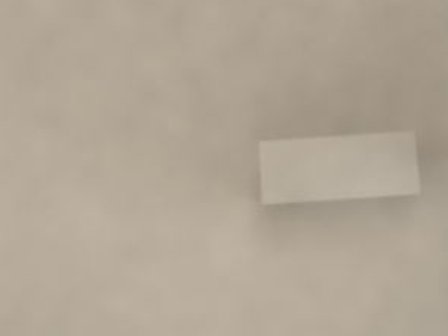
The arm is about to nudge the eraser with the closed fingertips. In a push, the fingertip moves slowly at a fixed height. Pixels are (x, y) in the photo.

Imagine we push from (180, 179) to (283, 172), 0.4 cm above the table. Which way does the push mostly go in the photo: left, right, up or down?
right

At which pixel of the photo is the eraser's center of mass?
(338, 168)

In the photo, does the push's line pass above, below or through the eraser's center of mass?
Through it

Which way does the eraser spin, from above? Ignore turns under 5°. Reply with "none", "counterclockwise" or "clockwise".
none
